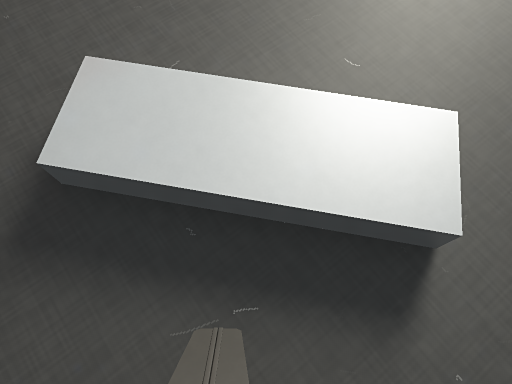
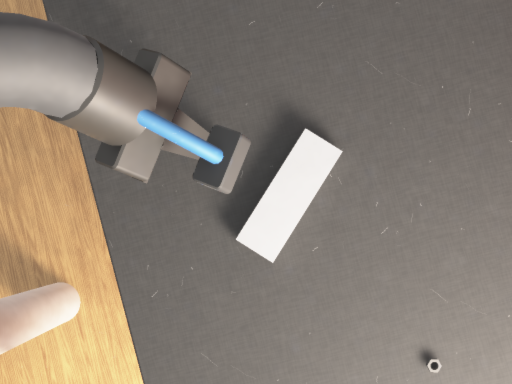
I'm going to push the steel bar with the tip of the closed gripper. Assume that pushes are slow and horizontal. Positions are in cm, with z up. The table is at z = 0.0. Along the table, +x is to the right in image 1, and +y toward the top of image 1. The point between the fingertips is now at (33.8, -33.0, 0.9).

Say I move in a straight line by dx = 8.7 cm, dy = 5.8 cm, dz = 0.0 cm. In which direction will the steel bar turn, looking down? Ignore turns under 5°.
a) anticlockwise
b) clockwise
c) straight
a

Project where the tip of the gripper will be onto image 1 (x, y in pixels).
(474, 156)

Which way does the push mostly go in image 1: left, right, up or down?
right

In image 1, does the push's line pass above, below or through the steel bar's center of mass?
Below it

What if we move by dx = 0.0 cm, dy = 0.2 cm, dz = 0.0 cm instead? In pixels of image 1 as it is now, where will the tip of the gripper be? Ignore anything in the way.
(218, 327)

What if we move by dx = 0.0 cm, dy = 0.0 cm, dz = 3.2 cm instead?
(204, 332)

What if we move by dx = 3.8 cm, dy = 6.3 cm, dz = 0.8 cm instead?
(337, 130)
